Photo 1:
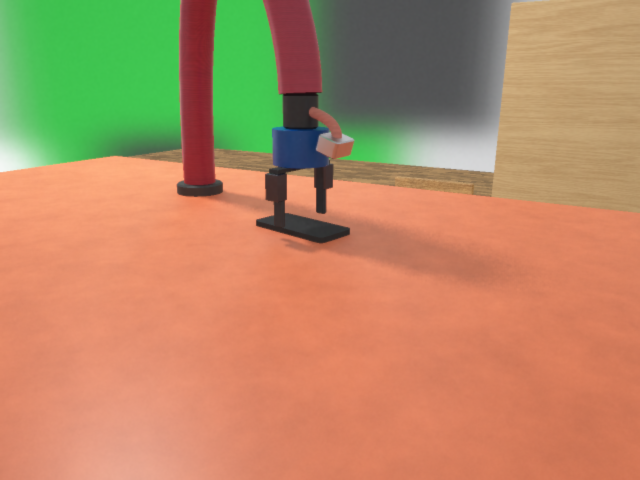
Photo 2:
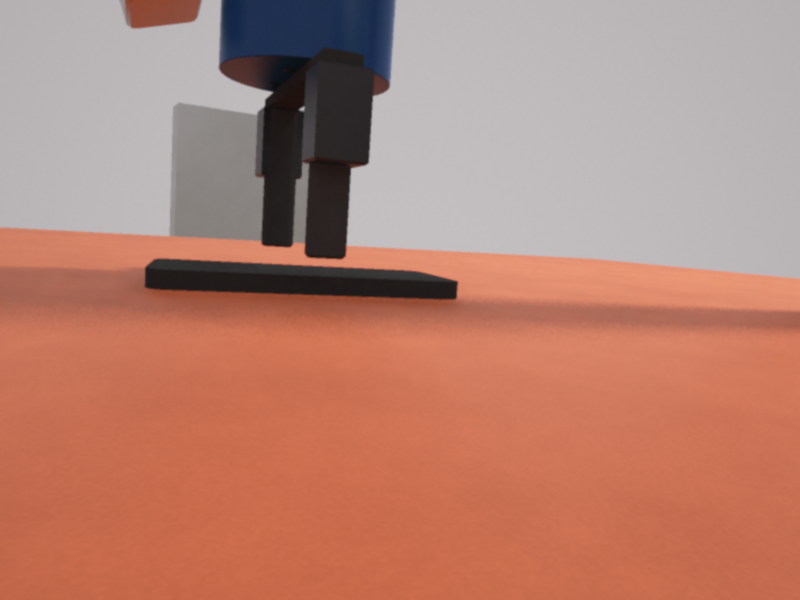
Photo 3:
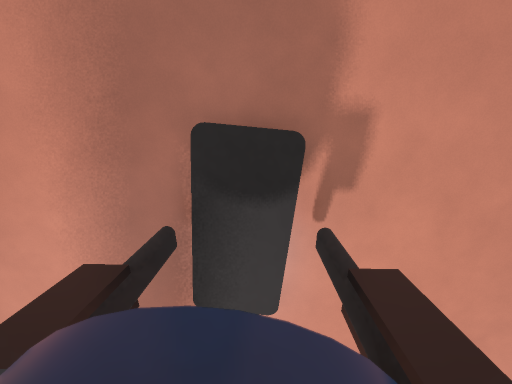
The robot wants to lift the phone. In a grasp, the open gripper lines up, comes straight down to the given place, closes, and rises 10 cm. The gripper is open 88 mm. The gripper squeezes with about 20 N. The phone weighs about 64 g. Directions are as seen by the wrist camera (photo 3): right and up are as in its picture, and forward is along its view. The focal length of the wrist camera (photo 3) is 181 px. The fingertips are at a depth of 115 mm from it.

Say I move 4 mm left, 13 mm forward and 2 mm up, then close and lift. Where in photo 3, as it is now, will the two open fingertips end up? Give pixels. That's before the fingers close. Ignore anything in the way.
[179, 230] and [304, 231]

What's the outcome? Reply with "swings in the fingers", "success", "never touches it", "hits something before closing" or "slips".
success

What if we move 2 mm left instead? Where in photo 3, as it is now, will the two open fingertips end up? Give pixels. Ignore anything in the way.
[173, 237] and [311, 239]

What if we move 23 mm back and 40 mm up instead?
[158, 170] and [330, 170]
